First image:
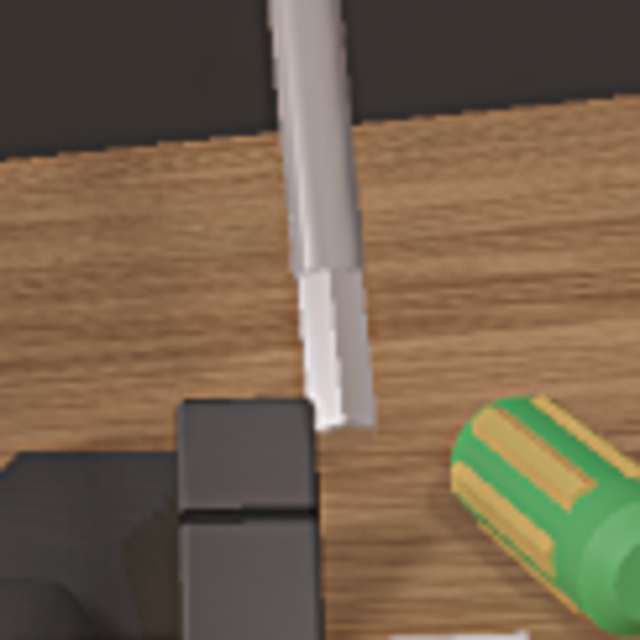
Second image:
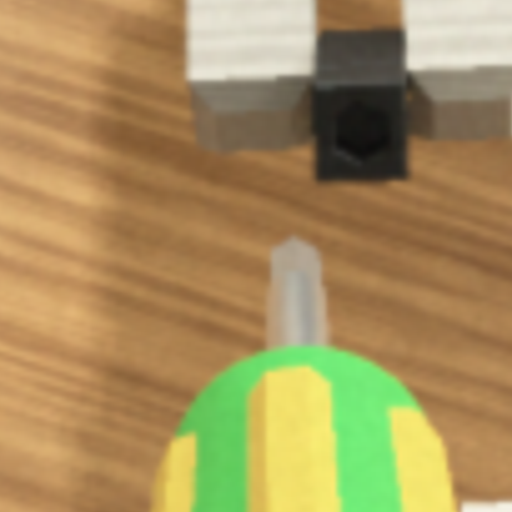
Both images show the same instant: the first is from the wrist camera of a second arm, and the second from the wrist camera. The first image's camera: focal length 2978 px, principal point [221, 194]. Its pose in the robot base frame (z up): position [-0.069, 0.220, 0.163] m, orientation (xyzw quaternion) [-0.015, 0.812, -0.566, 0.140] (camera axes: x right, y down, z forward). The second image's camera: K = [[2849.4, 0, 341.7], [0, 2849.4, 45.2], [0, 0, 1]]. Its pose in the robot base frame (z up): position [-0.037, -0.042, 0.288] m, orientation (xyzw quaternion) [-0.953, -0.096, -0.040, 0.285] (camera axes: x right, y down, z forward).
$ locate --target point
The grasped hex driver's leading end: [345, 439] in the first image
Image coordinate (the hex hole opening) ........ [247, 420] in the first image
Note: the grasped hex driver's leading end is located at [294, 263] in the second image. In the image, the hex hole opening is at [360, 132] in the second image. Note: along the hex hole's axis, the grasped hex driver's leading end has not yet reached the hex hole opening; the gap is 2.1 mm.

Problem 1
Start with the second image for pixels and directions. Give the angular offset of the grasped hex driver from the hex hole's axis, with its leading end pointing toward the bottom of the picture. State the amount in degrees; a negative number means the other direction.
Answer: -1

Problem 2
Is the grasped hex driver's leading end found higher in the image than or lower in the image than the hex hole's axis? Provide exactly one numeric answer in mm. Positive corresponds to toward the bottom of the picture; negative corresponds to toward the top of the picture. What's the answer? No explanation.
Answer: 10

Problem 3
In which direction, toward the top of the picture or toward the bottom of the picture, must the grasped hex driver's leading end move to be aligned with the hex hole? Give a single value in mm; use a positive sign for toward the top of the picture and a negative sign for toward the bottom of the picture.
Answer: 10

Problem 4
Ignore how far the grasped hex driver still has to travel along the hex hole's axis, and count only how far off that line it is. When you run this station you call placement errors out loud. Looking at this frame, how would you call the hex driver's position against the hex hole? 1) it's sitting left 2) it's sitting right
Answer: 1

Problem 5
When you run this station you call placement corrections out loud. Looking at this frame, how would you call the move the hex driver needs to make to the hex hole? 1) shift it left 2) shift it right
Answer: 2

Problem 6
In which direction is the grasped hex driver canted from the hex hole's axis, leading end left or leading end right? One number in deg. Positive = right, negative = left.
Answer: -3

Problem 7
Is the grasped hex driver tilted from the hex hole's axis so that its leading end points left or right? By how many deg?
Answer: left, 3°

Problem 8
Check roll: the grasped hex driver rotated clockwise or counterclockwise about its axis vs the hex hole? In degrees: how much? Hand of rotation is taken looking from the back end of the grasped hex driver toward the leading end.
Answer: clockwise, 3°
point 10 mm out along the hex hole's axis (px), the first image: [242, 252]
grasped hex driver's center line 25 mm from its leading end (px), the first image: [309, 57]
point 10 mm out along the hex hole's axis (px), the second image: [359, 160]
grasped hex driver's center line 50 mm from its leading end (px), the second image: [304, 483]
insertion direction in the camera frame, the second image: [0.02, -0.18, 0.98]
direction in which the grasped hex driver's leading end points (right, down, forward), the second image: [-0.03, -0.19, 0.98]
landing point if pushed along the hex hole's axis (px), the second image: [295, 256]
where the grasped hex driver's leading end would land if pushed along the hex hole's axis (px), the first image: [346, 473]
